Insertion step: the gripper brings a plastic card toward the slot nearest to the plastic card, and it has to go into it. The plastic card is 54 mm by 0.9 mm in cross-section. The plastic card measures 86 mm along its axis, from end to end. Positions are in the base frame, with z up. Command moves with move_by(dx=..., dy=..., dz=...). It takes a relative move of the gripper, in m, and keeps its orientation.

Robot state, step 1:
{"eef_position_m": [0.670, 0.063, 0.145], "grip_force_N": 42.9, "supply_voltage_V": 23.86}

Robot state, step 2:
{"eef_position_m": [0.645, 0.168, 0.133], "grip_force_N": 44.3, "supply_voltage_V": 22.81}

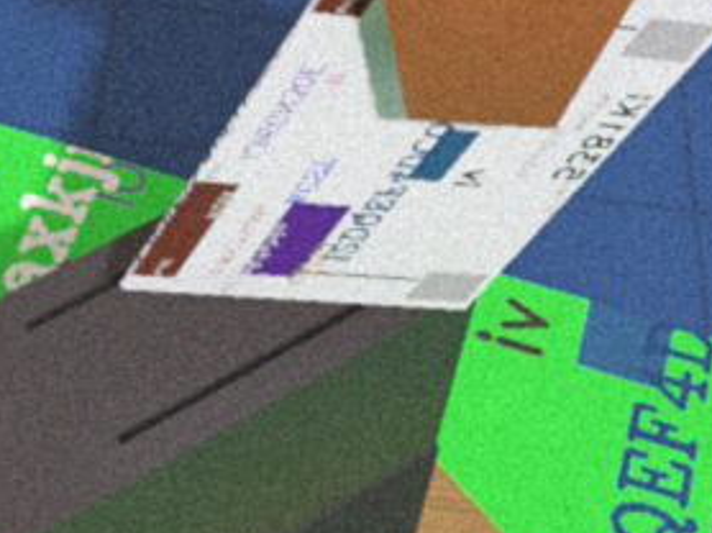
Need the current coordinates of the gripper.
[0.645, 0.168, 0.133]
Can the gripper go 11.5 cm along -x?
move_by(dx=-0.115, dy=0.000, dz=0.000)
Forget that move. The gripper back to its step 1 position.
move_by(dx=0.025, dy=-0.105, dz=0.012)
